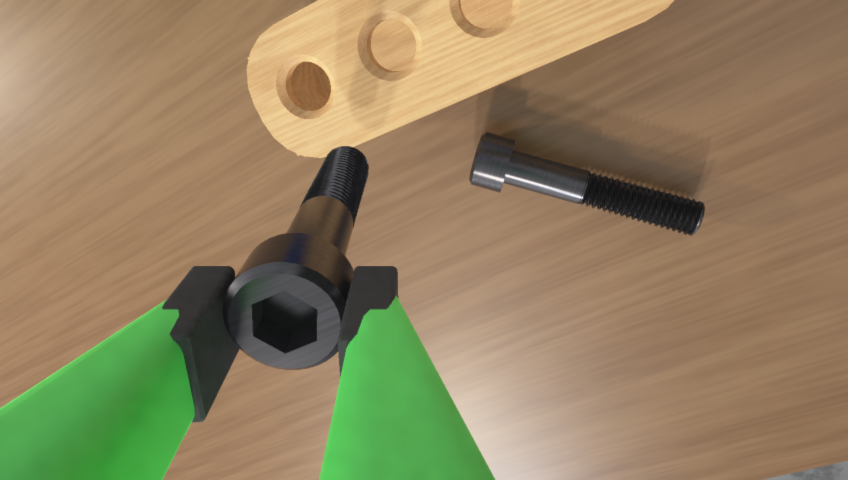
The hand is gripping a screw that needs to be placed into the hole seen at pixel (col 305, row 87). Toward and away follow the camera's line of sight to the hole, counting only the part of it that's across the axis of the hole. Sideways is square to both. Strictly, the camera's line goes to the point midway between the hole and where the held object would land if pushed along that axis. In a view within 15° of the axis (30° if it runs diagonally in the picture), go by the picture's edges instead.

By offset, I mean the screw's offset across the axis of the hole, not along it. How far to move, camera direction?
4.7 mm away from the camera.
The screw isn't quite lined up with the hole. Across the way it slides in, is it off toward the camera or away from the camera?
toward
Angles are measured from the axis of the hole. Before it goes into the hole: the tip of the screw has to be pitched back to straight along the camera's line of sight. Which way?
Toward the lens
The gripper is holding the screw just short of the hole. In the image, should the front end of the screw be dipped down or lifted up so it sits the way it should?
down
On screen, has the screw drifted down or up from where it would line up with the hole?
Down
